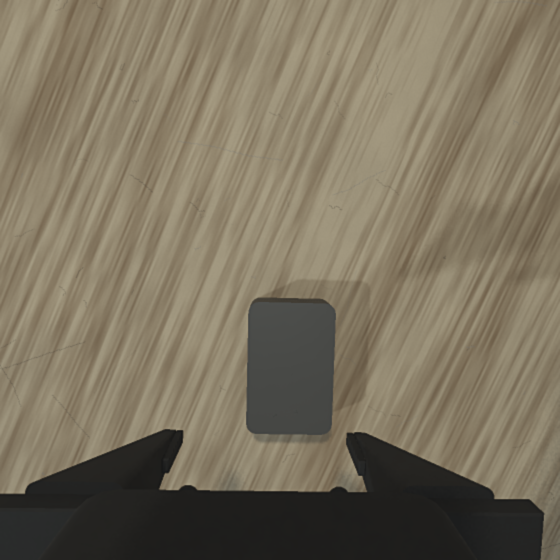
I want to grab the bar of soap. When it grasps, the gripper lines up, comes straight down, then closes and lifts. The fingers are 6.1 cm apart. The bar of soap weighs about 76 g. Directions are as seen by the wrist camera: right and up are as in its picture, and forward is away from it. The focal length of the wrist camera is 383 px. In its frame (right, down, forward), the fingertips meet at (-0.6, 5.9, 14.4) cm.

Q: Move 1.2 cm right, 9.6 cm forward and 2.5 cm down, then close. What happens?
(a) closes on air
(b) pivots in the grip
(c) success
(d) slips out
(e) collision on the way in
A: c

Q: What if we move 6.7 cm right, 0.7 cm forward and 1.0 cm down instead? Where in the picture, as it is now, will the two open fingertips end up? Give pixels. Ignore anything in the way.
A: (359, 453) and (512, 455)

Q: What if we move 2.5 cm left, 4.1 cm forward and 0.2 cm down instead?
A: (152, 405) and (279, 408)
